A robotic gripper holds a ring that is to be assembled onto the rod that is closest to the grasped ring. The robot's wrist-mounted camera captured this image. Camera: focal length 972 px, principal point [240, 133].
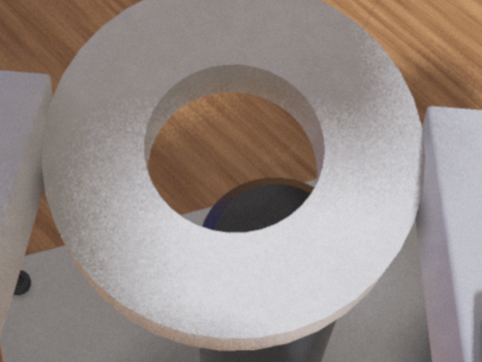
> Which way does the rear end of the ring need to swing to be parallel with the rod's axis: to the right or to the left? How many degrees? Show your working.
Lower end at [232, 169]
10 mm back along its center line: [235, 140]
If it were straight, that would be at [234, 130]
The difference has a component of 1.5 px to the right
At about 8.5 px/mm, that's 1.5 / 8.5 = 0.2 mm
Its rear end leans asin(0.2 / 10) = 1° that way, so its lower end points to the left
So: 1° left
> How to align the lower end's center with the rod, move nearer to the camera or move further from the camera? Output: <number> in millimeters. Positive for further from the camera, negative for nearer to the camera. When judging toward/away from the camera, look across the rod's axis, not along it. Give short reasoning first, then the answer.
Lower end at [232, 169], rod at [278, 242]
Gap along the axis ≈ 3.9 mm
Pushed straight on, it lands at [231, 182]
Its miss has a component of 53.9 px further from the camera
Scale that way ≈ 7.12 px/mm
Offset = 53.9 / 7.12 = 7.6 mm
So: -7.6
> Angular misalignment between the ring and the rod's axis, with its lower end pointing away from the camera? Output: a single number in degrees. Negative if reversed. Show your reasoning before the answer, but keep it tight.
If it were straight, the ring would be seen about 27° from end-on
It's seen about 20° from end-on
Its rear end leans 27 - 20 = 7° nearer to the camera, so its lower end points further from the camera
So: 7
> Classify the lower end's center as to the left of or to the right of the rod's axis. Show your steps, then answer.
Lower end at [232, 169], rod at [278, 242]
Gap along the axis ≈ 3.9 mm
Pushed straight on, it lands at [231, 182]
Its miss has a component of 52.3 px to the left
Scale that way ≈ 7.8 px/mm
Offset = 52.3 / 7.8 = 6.7 mm
So: Left
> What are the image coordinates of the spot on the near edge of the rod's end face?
[272, 303]
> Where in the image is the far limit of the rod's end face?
[283, 184]
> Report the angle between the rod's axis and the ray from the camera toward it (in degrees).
23
